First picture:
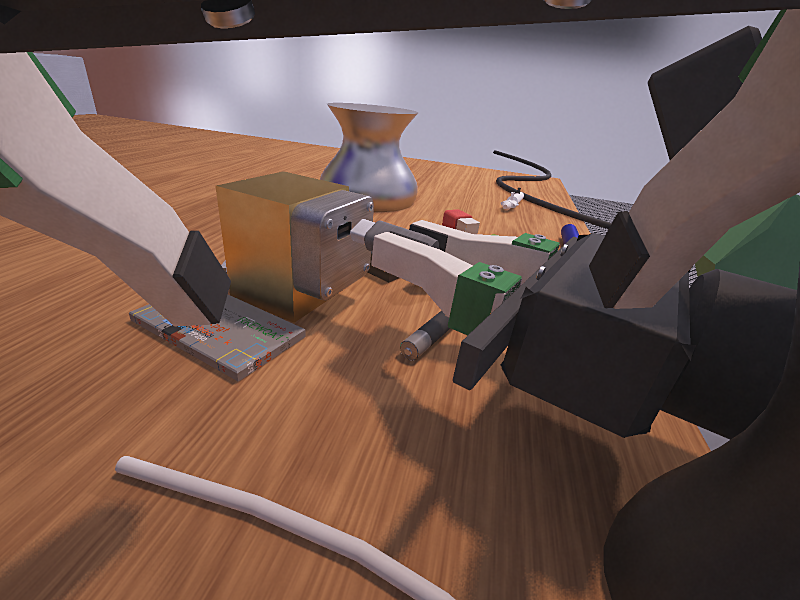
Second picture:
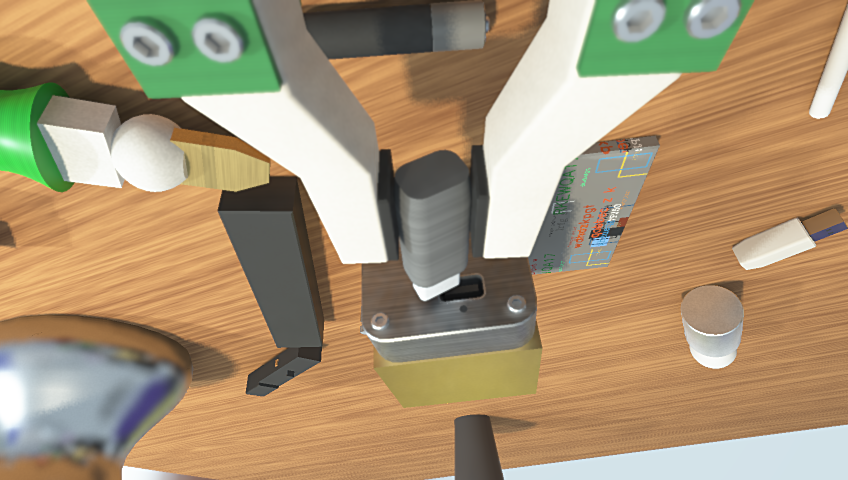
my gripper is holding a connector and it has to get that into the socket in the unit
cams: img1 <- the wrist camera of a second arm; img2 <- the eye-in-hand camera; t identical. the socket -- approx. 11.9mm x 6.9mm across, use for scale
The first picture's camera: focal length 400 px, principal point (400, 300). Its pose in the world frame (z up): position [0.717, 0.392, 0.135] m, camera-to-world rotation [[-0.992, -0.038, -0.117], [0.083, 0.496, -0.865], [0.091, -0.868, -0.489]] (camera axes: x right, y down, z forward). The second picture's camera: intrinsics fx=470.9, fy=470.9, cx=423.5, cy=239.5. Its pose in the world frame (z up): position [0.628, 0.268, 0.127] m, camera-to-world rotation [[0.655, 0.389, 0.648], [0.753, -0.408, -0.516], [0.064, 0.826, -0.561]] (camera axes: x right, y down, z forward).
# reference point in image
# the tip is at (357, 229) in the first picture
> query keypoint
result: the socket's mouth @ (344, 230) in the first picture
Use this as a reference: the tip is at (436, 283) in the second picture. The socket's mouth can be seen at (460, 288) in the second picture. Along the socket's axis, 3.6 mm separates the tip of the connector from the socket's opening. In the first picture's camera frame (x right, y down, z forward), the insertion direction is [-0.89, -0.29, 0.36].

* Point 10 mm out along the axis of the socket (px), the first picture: (362, 235)
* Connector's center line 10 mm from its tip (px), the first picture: (373, 235)
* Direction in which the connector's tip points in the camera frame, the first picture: [-0.83, -0.35, 0.44]
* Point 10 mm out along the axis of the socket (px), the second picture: (457, 269)
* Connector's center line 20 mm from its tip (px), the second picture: (434, 240)
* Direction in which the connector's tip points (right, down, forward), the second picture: [0.04, 0.57, 0.82]
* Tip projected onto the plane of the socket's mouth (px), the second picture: (438, 289)
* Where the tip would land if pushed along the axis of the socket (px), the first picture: (351, 227)
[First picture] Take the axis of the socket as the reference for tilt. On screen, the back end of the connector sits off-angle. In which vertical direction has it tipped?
Down
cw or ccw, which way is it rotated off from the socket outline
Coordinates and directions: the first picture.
ccw
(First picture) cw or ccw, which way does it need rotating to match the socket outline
cw
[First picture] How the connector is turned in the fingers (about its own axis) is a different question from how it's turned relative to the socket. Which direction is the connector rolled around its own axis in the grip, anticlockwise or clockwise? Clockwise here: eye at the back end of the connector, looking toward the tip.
Anticlockwise
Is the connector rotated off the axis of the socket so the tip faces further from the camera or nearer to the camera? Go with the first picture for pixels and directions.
Further
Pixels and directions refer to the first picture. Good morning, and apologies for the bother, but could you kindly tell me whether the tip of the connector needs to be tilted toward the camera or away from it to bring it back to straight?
Toward
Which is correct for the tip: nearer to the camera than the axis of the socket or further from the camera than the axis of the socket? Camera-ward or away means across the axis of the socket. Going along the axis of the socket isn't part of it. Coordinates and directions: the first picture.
Further
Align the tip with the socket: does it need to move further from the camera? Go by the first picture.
No
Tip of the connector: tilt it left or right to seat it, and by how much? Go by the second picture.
Right by 7°
